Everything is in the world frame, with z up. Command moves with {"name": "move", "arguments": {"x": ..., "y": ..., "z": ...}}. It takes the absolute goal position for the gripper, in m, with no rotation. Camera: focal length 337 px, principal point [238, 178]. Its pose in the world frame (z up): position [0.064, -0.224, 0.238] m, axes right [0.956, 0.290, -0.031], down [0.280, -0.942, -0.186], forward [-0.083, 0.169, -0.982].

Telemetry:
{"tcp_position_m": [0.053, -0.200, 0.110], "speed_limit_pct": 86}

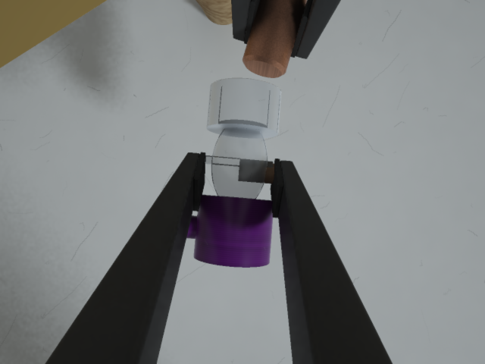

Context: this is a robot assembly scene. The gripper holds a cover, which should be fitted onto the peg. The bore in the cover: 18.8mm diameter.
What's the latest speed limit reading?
86%

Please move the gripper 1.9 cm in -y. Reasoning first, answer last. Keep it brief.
Now at [0.053, -0.200, 0.110]
Move by [0.000, -0.019, 0.000]
x: 0.053 + 0.000 = 0.053
y: -0.200 - 0.019 = -0.219
z: 0.110 + 0.000 = 0.110
So: {"name": "move", "arguments": {"x": 0.053, "y": -0.219, "z": 0.110}}
